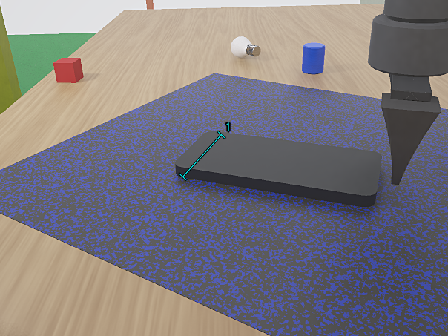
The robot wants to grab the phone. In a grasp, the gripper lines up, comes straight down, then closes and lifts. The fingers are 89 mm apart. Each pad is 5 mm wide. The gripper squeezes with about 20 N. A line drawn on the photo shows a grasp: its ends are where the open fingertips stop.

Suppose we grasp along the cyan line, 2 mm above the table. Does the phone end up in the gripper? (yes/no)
yes
